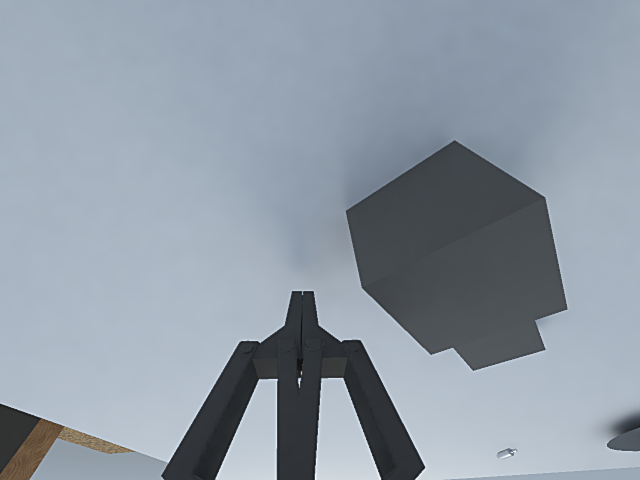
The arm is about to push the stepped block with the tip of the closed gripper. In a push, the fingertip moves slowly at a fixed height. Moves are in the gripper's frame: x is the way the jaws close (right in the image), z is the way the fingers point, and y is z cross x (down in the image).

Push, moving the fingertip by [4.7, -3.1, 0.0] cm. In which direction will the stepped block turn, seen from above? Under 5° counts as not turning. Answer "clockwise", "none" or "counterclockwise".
clockwise

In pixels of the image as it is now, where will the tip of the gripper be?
[410, 256]

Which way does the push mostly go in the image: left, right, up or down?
right

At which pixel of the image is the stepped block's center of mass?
[461, 285]
